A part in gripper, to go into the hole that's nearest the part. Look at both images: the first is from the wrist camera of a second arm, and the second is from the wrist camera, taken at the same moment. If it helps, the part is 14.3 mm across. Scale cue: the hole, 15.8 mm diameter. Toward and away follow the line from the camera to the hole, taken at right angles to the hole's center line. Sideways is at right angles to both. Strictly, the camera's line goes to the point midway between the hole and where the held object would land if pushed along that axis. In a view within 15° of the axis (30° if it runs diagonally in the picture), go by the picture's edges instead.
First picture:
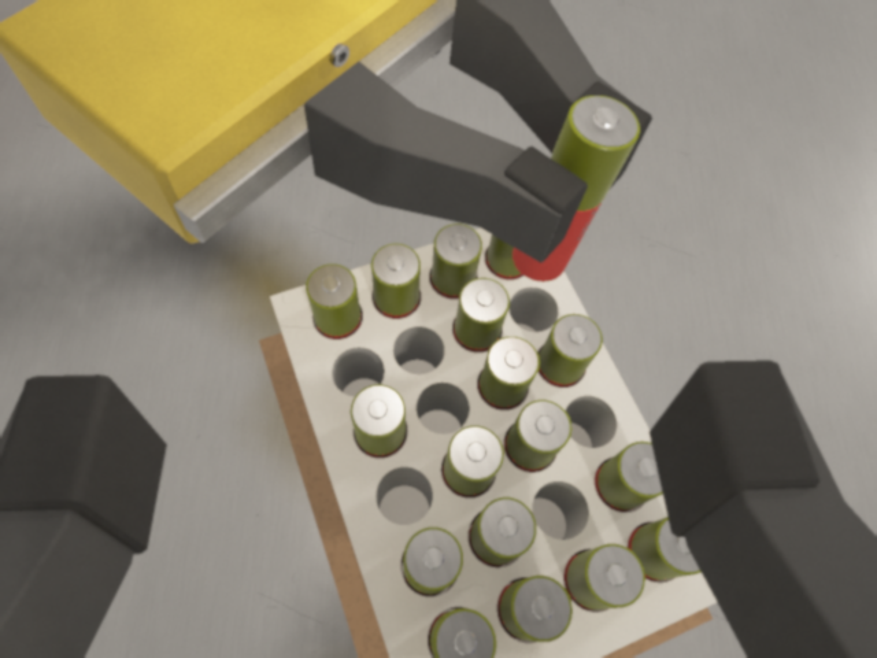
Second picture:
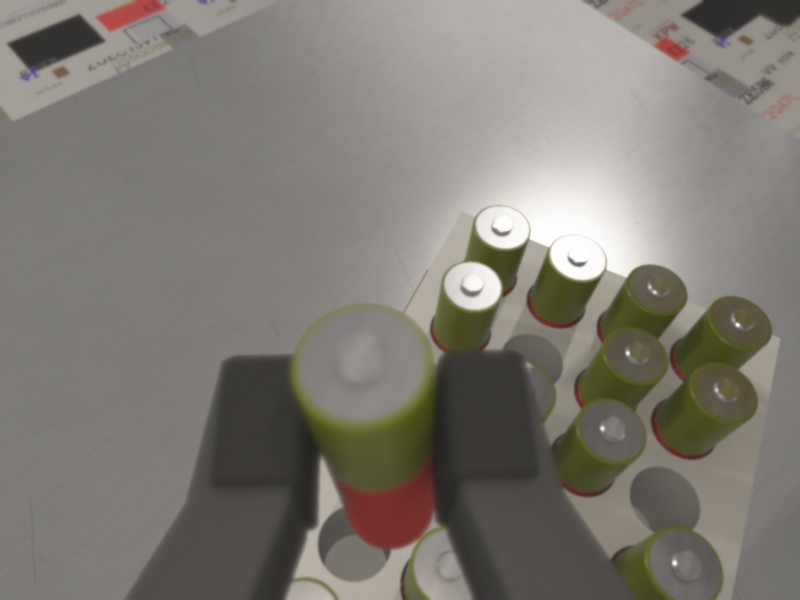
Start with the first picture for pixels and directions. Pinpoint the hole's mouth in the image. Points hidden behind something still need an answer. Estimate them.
(533, 309)
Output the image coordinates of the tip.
(538, 259)
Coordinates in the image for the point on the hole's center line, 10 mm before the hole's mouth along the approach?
(539, 295)
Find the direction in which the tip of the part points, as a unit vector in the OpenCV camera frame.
[-0.12, 0.47, 0.88]
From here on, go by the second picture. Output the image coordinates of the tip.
(390, 504)
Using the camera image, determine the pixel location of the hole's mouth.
(354, 542)
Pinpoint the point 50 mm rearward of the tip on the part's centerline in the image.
(361, 361)
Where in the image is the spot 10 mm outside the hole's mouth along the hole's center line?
(354, 531)
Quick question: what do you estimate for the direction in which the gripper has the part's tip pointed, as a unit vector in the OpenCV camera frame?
[0.05, 0.55, 0.84]
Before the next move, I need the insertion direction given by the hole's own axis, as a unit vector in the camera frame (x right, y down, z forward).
[-0.05, 0.53, 0.85]
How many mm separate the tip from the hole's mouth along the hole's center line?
37.3 mm
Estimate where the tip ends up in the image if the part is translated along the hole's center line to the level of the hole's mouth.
(383, 551)
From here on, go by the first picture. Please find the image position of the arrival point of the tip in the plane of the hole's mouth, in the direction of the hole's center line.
(516, 318)
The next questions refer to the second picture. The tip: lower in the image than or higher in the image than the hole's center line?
lower
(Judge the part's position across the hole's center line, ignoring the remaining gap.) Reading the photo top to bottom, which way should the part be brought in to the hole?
Toward the top
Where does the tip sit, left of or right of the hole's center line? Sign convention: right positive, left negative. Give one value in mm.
6.1
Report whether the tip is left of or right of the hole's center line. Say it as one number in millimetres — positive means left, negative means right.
-6.1
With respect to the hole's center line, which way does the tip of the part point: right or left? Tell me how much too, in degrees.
right, 6 degrees
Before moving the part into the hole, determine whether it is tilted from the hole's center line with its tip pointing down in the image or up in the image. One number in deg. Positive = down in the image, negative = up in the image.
1
